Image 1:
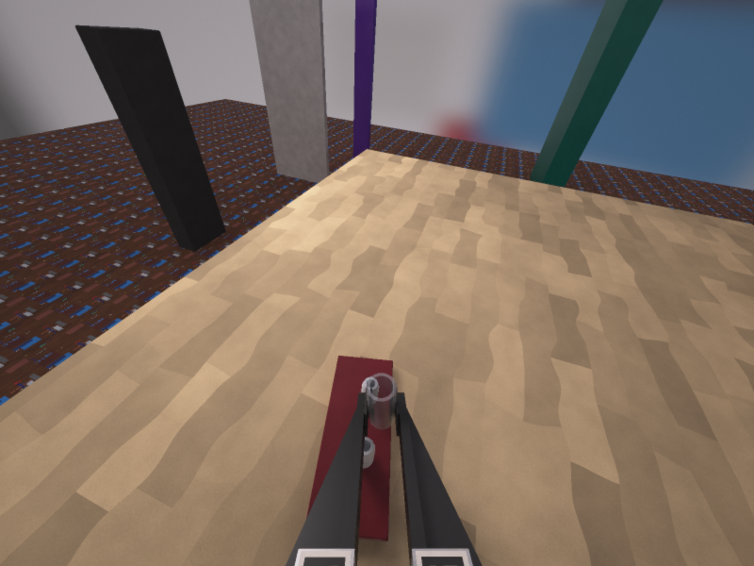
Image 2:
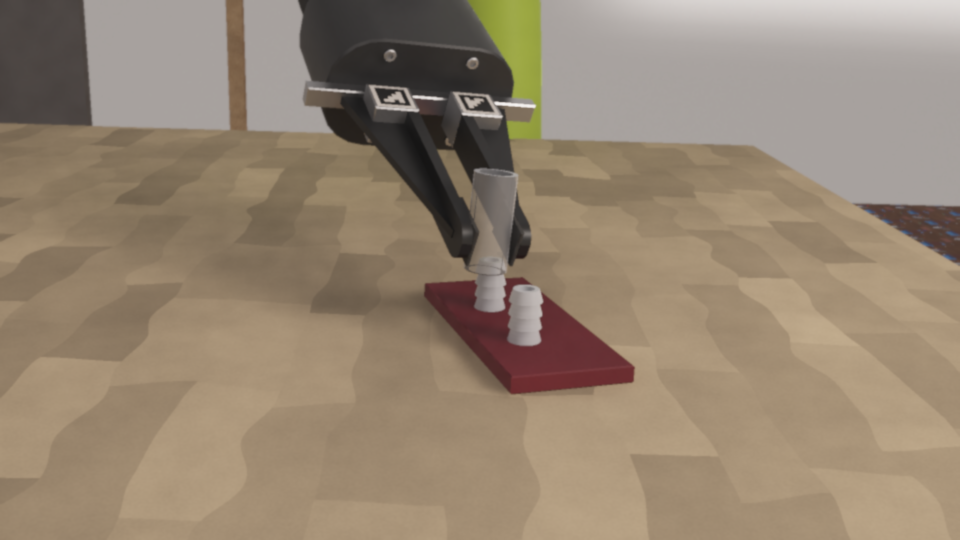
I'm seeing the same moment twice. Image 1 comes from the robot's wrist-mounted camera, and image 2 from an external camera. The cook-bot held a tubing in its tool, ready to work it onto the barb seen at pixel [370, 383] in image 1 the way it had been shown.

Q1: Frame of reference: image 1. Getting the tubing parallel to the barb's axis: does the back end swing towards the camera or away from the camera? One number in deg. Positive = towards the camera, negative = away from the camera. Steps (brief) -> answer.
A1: Leading end at (381, 416)
30 mm back along its center line: (381, 390)
If it were straight, that would be at (386, 389)
The difference has a component of 0.9 px towards the camera
At about 1.91 px/mm, that's 0.9 / 1.91 = 0.5 mm
Its back end leans asin(0.5 / 30) = 1° that way, so its leading end points away from the camera
Answer: -1

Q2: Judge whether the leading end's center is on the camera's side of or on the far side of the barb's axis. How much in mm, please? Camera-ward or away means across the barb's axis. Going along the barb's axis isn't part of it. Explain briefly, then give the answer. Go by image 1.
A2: Image 1: leading end at (381, 416), barb at (370, 383)
Image 2: leading end at (484, 270), barb at (526, 288)
Let g be the gap along the axis, d the offset away from image 1's camera, and s the offset to the right in image 1
s ≈ 9.1 mm
In image 1 it looks -16.6 mm out along the axis: 0.48 g + 0.88 d - 0.04 s = -16.6
In image 2 it looks 5.6 mm out along the axis: 0.96 g - 0.28 d - 0.09 s = 5.6
Solving: g = 1.1 mm, d = -19.1 mm
Answer: camera's side, 19.1 mm

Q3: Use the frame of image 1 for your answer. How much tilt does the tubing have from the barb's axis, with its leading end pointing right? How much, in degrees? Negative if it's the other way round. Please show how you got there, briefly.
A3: Leading end at (381, 416)
30 mm back along its center line: (381, 390)
If it were straight, that would be at (386, 389)
The difference has a component of 5.2 px left
At about 2.03 px/mm, that's 5.2 / 2.03 = 2.6 mm
Its back end leans asin(2.6 / 30) = 5° that way, so its leading end points right
Answer: +5
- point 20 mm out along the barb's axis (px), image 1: (372, 365)
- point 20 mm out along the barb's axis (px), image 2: (529, 228)
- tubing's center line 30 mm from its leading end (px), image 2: (495, 182)
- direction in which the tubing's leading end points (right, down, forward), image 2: [-0.11, 0.96, 0.24]
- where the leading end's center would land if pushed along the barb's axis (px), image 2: (484, 273)
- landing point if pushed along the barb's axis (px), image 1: (381, 416)

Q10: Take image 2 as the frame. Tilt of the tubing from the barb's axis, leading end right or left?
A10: left

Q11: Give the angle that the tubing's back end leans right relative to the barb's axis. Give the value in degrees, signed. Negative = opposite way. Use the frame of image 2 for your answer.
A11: +4
